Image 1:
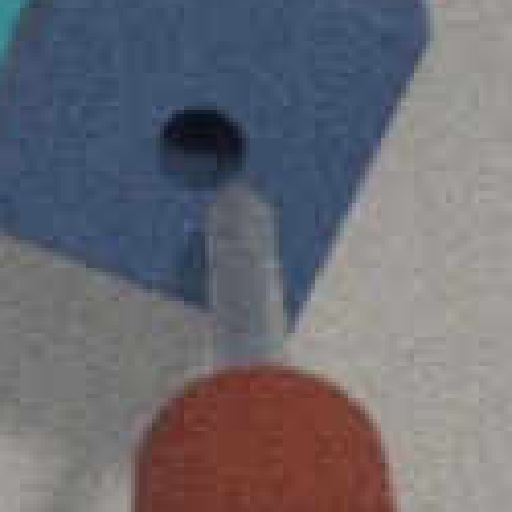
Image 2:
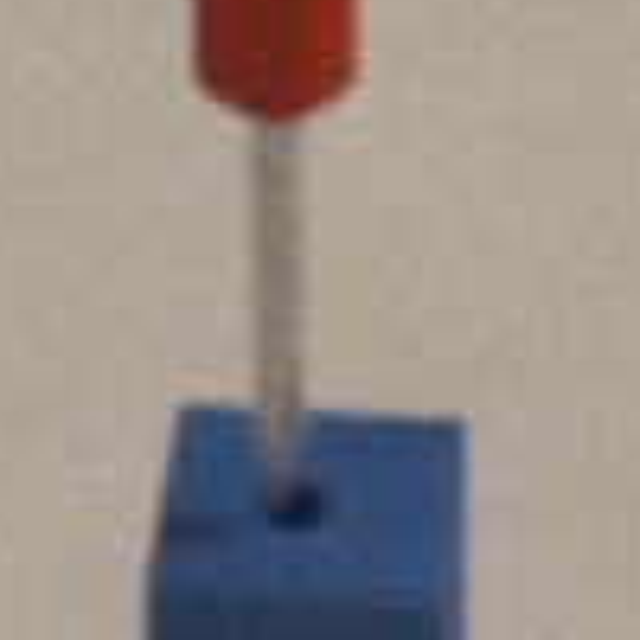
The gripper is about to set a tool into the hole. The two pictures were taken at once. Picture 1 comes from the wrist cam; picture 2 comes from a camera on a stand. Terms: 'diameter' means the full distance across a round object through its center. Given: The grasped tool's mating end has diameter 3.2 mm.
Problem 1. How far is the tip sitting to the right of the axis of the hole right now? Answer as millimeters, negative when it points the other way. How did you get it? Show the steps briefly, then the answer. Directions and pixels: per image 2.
Tip at [280, 501], hole at [292, 506]
Gap along the axis ≈ 2.1 mm
Pushed straight in, it lands at [281, 528]
Its miss has a component of 11.7 px to the left
Scale that way ≈ 16.32 px/mm
Offset = 11.7 / 16.32 = 0.7 mm
Answer: -0.7
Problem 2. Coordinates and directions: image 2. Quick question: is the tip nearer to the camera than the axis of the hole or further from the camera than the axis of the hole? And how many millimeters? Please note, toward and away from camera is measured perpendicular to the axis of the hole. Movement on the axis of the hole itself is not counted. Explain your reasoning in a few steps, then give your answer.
Image 2: tip at [280, 501], hole at [292, 506]
Image 1: tip at [236, 187], hole at [201, 149]
Let g be the gap along the axis, d the offset away from image 2's camera, and s the offset to the right in image 2
s ≈ -0.7 mm
In image 2 it looks 0.3 mm out along the axis: 0.77 g + 0.63 d = 0.3
In image 1 it looks 1.8 mm across the axis (right is positive): -0.97 d + 0.24 s = 1.8
Solving: g = 2.0 mm, d = -2.0 mm
Answer: 2.0 mm nearer
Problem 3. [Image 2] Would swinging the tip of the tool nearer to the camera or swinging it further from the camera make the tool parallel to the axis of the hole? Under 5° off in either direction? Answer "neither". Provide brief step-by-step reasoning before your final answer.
Tip at [280, 501]
30 mm back along its center line: [275, 105]
If it were straight, that would be at [269, 98]
The difference has a component of 7.7 px nearer to the camera
At about 10.02 px/mm, that's 7.7 / 10.02 = 0.8 mm
Its back end leans asin(0.8 / 30) = 2° that way, so its tip points further from the camera
Answer: neither
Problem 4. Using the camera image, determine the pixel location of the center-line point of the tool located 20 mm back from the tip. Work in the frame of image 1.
[249, 347]
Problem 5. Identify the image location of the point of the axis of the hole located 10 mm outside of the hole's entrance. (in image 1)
[198, 221]
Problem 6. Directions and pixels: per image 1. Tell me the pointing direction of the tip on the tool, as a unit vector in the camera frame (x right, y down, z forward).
[-0.06, -0.36, 0.93]
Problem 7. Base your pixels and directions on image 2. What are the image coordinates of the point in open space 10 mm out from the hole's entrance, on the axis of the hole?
[288, 376]
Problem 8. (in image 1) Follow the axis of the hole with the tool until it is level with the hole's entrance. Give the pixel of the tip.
[236, 173]
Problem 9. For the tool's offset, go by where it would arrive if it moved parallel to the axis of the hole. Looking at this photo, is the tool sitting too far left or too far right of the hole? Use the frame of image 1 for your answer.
It's sitting too far right.
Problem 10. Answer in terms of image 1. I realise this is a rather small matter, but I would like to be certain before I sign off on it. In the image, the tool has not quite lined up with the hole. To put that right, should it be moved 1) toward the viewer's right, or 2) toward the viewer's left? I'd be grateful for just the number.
2
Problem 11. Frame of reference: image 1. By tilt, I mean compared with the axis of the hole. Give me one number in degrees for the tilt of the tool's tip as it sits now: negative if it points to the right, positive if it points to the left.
+2°
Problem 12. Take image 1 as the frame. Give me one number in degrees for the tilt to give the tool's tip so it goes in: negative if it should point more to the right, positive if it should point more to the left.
-2°
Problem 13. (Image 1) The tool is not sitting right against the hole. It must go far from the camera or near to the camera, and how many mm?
Near to the camera, by 1.2 mm.
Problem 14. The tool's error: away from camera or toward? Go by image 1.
Away from the camera.
